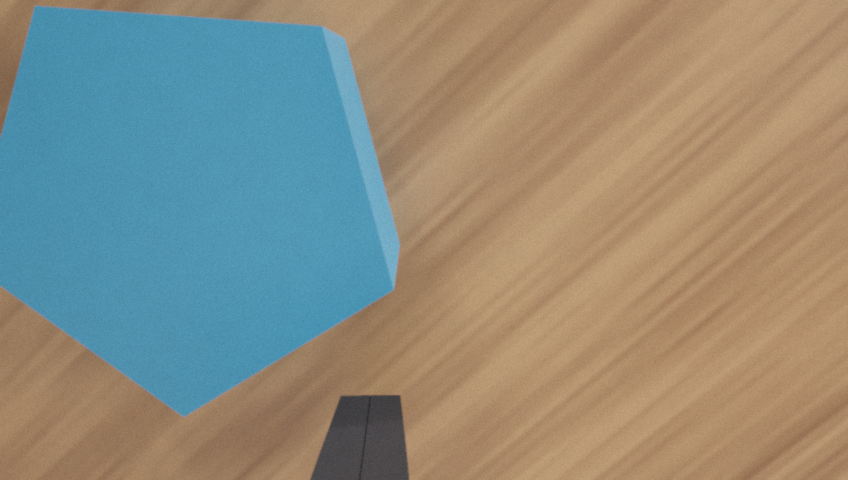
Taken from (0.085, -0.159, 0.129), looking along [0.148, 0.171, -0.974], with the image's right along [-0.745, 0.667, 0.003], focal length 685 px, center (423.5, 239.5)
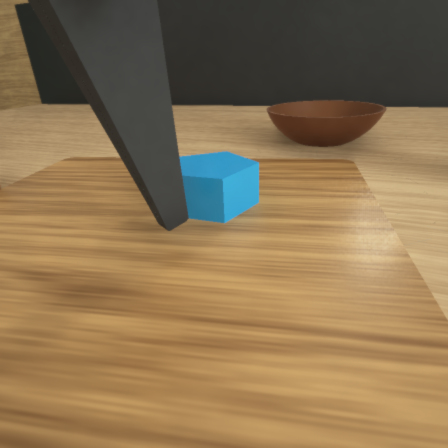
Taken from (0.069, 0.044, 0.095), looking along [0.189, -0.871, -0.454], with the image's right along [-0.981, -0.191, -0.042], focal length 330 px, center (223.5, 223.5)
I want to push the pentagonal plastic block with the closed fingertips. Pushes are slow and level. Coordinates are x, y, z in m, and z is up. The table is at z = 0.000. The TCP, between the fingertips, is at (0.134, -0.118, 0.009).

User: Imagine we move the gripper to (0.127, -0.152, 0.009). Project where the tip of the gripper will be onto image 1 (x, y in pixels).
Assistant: (276, 266)

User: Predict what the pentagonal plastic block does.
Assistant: It slides along with almost no turn.
